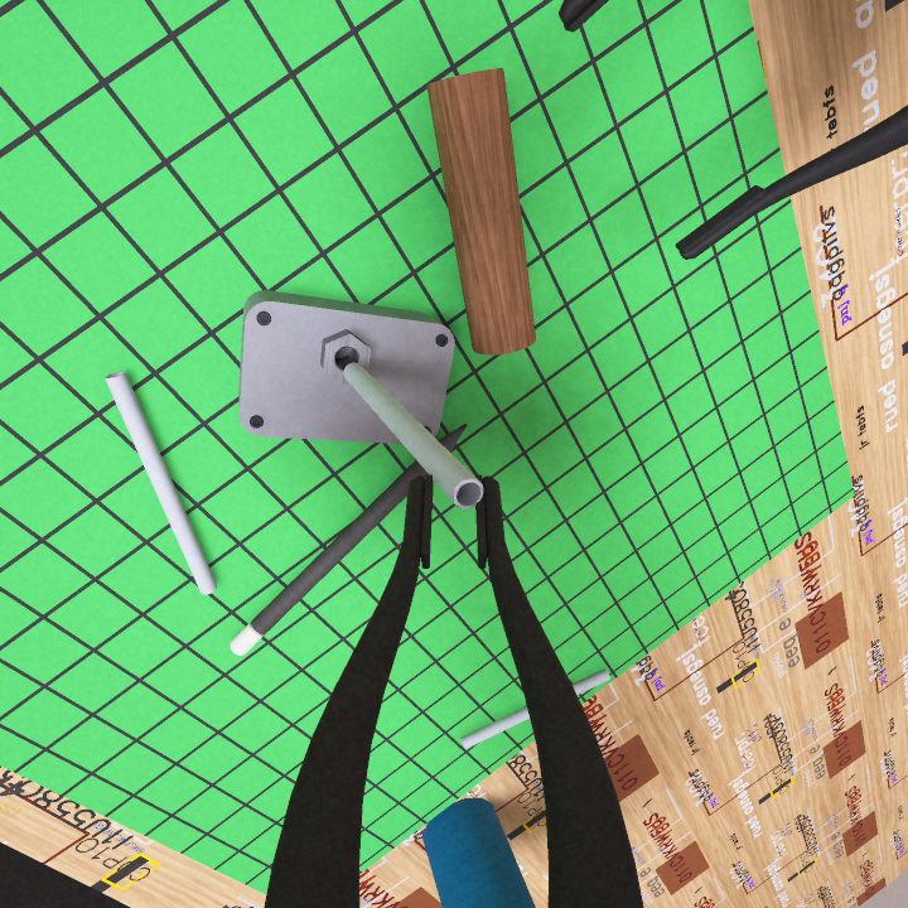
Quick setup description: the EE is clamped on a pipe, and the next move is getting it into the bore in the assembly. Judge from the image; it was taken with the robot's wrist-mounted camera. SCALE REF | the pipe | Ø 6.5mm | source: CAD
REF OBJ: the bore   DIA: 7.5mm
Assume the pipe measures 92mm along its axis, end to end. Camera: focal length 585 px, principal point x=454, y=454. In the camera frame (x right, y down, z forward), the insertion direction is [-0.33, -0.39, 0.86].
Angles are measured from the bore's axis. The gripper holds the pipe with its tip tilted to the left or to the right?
The tip is tilted to the left.

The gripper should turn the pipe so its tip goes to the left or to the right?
So the tip goes to the right.

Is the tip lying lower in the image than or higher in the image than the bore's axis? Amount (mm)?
lower, 3.7 mm

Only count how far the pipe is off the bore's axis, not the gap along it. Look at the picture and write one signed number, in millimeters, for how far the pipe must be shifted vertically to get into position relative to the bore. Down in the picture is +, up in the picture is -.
-3.7 mm
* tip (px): x=353, y=372
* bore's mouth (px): x=347, y=359
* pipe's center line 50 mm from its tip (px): x=401, y=422
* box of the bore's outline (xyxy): [335, 348, 358, 370]
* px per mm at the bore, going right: 3.1
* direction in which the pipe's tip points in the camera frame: [-0.38, -0.37, 0.85]
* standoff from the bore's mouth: 2.8 mm
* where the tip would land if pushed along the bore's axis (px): x=352, y=370
